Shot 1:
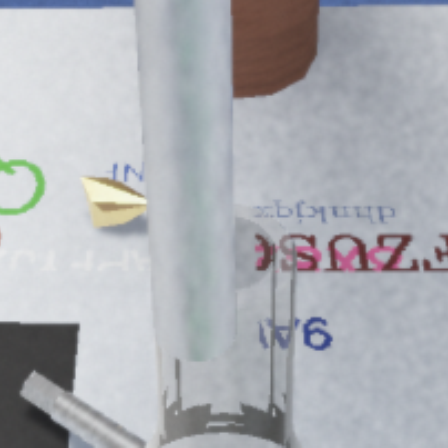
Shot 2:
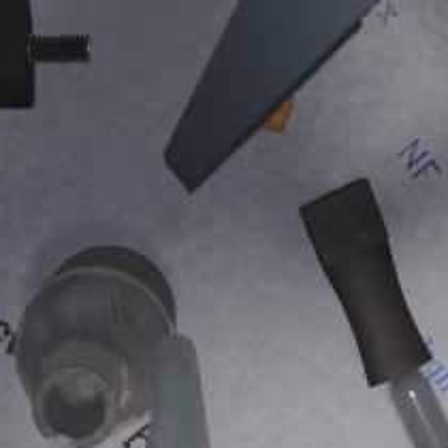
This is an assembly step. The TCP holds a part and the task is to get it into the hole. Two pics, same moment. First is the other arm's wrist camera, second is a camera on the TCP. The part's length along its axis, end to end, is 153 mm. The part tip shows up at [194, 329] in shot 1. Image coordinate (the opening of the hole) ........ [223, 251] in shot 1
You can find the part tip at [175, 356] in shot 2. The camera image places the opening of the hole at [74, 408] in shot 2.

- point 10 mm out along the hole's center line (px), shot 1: [223, 192]
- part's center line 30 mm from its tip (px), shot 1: [186, 107]
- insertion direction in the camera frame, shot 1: [0.05, 0.86, 0.52]
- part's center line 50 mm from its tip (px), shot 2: [177, 414]
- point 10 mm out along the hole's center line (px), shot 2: [70, 419]
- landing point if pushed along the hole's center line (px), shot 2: [174, 345]
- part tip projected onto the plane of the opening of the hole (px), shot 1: [196, 414]

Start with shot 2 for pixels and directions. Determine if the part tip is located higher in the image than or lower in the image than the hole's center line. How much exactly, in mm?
higher, 13 mm

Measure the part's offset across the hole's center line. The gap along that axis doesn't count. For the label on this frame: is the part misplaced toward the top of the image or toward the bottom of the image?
Top

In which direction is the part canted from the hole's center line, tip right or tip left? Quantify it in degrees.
0 degrees

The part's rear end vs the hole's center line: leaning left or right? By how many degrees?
0 degrees

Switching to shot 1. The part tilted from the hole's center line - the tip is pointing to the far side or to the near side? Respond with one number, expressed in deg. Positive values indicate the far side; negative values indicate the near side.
0

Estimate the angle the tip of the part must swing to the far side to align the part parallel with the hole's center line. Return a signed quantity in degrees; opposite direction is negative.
0
